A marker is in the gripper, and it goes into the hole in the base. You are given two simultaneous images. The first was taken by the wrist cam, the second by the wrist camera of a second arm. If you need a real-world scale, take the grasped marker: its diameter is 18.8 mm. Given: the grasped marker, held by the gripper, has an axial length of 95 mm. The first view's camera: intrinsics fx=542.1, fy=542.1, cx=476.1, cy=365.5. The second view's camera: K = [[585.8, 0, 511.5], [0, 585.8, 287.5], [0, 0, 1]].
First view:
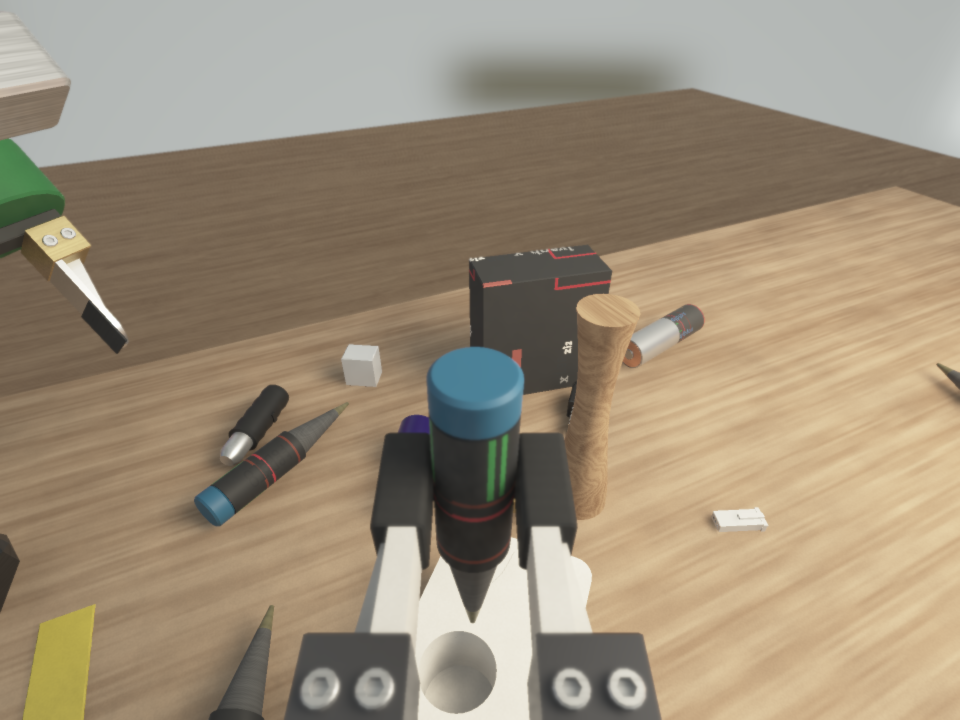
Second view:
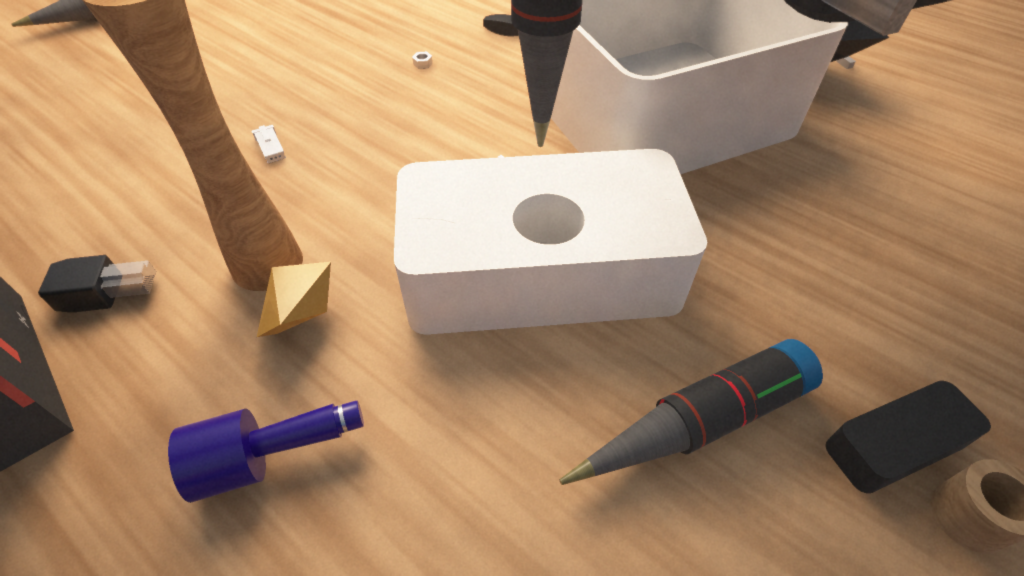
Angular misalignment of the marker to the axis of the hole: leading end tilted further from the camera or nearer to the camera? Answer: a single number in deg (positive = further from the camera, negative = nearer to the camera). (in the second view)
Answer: -1
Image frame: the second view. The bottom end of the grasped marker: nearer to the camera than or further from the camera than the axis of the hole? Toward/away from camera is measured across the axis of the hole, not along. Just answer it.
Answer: further
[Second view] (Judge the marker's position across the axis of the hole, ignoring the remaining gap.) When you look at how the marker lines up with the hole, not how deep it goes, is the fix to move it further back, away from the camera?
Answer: No
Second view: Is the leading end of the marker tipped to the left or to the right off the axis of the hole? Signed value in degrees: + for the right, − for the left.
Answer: 0
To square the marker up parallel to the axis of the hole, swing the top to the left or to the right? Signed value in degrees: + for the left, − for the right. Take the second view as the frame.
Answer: 0
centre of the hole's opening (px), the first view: (457, 669)
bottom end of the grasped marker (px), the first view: (472, 620)
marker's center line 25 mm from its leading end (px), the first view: (473, 574)
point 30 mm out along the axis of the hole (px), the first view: (454, 624)
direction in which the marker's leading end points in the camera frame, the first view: [-0.01, 0.79, 0.62]
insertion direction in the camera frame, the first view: [0.01, 0.79, 0.61]
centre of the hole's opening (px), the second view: (548, 218)
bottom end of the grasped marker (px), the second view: (540, 145)
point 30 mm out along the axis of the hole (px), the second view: (553, 150)
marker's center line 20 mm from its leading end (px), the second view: (542, 90)
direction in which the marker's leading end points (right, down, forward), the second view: [0.00, 0.64, 0.77]
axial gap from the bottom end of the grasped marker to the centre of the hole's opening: 29 mm
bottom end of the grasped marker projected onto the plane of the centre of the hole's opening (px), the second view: (537, 210)
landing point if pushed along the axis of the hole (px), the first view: (473, 664)
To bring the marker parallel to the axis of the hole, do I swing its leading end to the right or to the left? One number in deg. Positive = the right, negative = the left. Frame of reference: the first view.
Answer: 1
